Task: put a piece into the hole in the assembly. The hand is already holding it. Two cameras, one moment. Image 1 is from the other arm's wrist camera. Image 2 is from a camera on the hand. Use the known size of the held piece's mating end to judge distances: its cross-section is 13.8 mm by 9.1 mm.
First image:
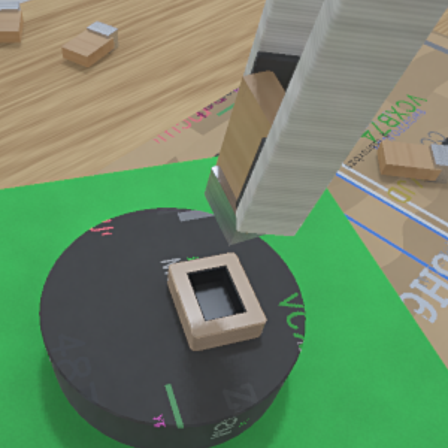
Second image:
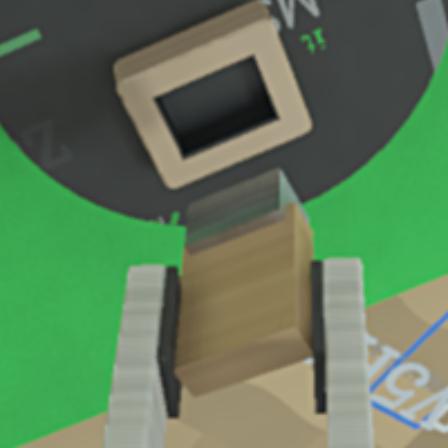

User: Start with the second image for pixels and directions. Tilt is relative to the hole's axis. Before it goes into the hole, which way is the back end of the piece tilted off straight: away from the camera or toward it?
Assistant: The back end is tilted 2.0° away from the camera.

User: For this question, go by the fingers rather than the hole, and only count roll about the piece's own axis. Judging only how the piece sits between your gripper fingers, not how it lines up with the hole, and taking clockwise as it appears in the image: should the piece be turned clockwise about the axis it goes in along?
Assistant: Yes

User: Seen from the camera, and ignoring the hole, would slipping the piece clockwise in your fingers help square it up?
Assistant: Yes

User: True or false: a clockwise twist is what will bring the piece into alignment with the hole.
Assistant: True

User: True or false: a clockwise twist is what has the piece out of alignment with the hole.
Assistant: False

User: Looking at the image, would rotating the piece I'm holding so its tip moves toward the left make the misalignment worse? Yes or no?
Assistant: No

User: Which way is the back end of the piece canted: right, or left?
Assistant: It's canted left.
